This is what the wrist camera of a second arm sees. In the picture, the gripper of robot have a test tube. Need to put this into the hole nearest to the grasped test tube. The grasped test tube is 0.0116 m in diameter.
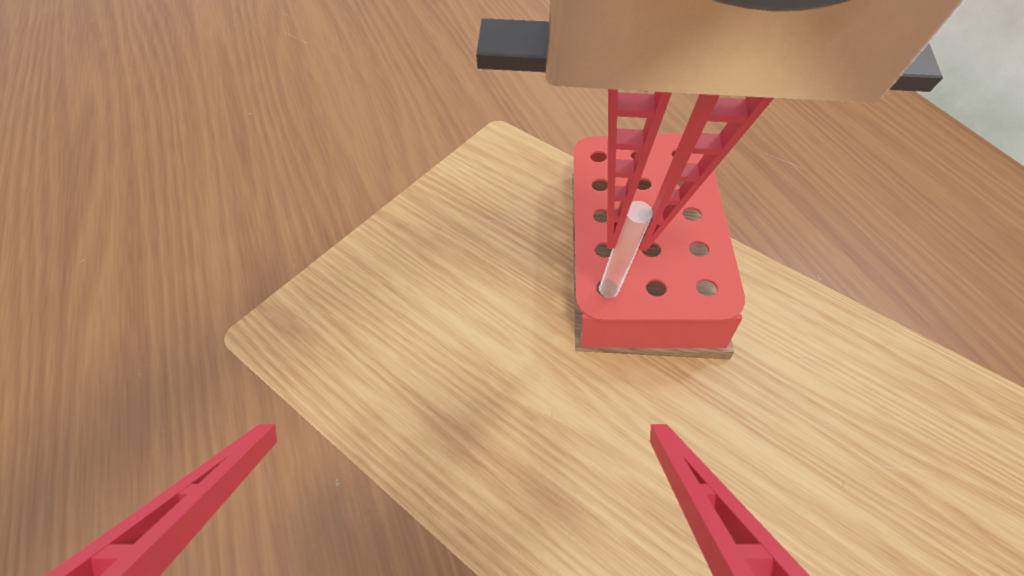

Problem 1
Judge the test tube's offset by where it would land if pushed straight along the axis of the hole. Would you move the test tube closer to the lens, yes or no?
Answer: No
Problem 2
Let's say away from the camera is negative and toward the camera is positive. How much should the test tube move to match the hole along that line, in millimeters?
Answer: -2 mm
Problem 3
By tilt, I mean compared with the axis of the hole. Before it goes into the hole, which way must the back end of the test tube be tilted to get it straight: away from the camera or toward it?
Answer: The back end must be tilted 9° away from the camera.
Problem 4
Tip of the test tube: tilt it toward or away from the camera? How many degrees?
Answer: Toward, 9°
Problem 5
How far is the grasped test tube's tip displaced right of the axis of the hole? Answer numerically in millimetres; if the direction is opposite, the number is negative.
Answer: 1
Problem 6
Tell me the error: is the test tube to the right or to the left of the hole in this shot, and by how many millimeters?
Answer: To the right, 1 millimeter
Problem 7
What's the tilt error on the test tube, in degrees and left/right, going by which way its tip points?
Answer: 6° left
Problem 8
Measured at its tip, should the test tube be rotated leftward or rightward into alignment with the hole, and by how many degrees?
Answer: Rightward, 6°
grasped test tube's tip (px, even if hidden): (608, 289)
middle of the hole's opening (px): (606, 287)
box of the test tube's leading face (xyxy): [600, 282, 617, 297]
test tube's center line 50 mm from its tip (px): (624, 249)
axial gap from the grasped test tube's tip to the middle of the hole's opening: 1 mm
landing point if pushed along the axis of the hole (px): (608, 291)
